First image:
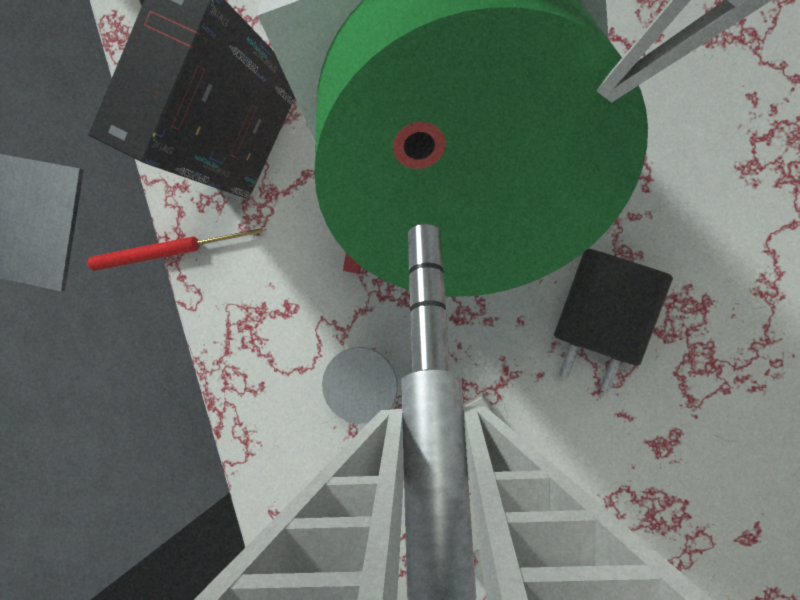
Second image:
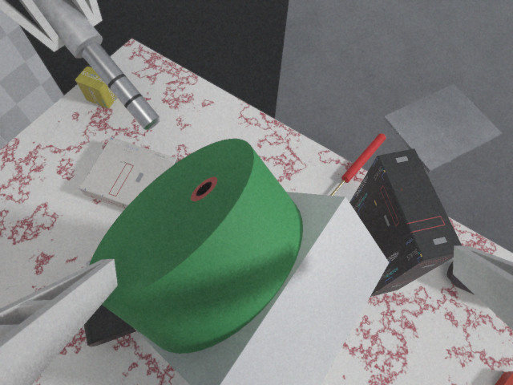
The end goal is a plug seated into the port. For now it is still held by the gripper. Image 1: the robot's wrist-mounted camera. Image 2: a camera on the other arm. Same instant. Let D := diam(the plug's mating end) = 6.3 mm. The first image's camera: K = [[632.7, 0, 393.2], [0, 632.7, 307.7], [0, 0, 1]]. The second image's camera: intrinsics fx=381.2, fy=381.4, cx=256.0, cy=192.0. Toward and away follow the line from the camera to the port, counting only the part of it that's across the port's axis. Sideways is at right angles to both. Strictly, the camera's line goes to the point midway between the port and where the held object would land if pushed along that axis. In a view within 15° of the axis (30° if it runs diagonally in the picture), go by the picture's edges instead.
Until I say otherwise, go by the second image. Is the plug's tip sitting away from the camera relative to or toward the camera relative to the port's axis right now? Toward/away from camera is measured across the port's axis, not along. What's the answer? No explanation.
away

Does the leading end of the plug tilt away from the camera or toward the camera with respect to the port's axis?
toward

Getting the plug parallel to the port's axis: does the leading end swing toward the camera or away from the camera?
away
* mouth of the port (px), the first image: (419, 145)
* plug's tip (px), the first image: (424, 229)
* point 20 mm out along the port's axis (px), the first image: (429, 200)
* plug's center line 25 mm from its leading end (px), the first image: (430, 352)
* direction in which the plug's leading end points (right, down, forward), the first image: [-0.02, -0.90, 0.43]
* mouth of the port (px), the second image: (204, 188)
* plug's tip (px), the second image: (153, 125)
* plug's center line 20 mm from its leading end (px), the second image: (110, 73)
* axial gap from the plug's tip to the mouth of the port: 27 mm
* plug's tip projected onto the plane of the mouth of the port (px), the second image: (206, 184)
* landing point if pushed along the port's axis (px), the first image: (411, 153)

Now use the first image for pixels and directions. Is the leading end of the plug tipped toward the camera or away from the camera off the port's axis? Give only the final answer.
toward

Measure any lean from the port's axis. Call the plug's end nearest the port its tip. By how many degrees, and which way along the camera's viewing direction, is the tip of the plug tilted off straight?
19° toward the camera
